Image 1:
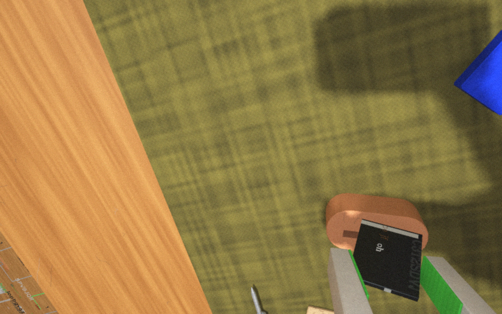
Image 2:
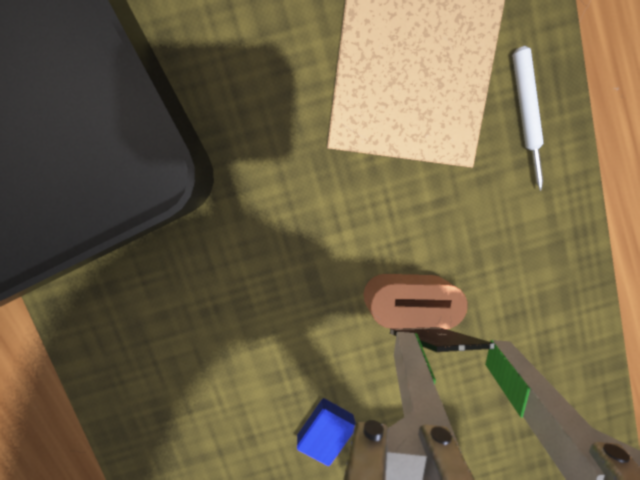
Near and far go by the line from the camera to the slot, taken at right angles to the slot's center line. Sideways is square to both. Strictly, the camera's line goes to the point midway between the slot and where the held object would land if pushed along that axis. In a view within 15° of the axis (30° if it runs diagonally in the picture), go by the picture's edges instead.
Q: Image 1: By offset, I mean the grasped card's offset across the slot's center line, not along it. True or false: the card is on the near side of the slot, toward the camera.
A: True
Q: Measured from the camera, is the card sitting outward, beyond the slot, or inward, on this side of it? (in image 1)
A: Inward
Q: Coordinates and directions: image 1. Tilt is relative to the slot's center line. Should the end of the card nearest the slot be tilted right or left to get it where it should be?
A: left
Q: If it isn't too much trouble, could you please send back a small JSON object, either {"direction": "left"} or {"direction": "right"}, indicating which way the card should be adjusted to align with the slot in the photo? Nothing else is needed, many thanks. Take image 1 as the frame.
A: {"direction": "left"}
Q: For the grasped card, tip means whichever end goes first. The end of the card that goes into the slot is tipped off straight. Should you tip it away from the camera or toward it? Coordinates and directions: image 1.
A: away
